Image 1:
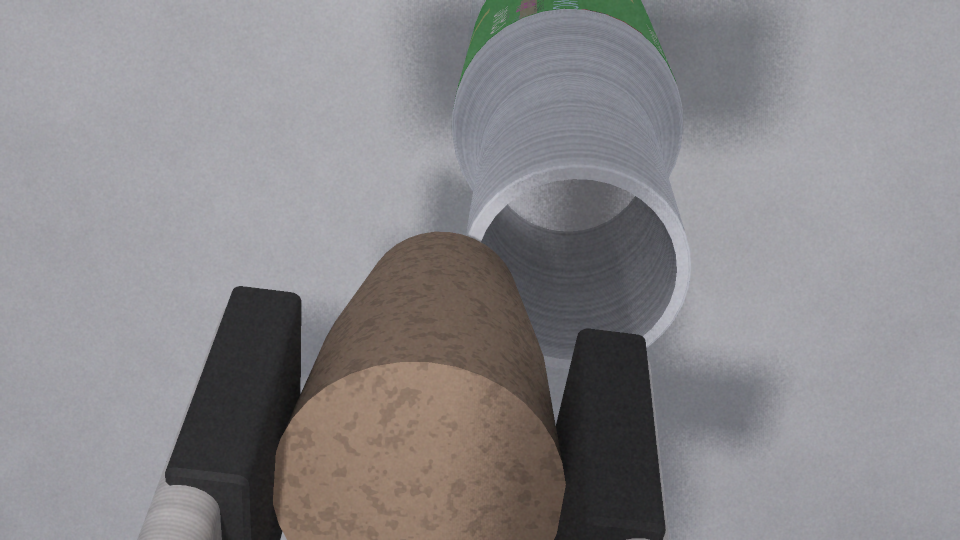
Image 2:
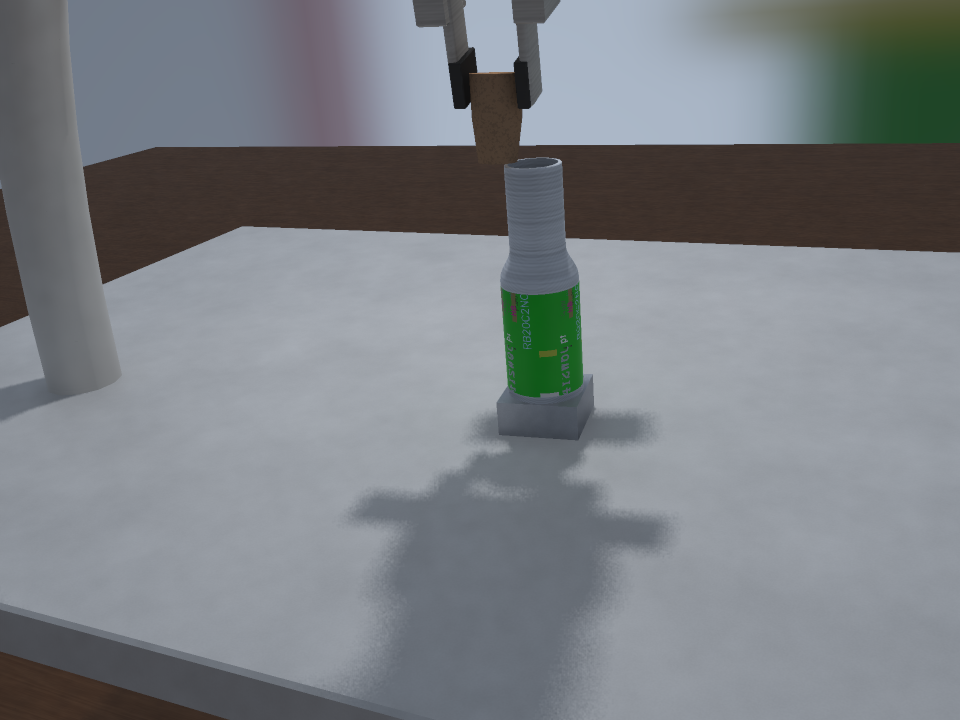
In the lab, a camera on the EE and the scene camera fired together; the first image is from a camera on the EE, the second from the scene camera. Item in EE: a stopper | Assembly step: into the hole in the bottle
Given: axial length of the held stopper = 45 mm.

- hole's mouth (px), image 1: (575, 273)
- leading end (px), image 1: (441, 303)
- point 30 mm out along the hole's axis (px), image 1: (583, 393)
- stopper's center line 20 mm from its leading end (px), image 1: (433, 371)
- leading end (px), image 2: (497, 161)
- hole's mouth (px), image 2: (532, 163)
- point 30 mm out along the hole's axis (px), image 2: (529, 105)
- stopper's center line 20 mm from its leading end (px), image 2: (497, 123)
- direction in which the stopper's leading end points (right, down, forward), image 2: [0.03, 0.95, 0.32]
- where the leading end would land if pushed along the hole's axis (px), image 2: (498, 166)
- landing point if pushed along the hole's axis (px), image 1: (443, 296)
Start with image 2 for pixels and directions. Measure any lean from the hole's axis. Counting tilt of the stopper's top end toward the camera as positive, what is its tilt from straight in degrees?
-3.6°
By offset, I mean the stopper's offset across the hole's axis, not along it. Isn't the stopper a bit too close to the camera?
Yes
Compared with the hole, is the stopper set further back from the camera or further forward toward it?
Further forward
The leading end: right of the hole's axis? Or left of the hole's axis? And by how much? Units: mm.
18.4 mm left
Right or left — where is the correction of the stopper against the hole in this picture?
Right
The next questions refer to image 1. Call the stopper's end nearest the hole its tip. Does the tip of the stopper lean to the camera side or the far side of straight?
It leans to the far side, by 4.1°.
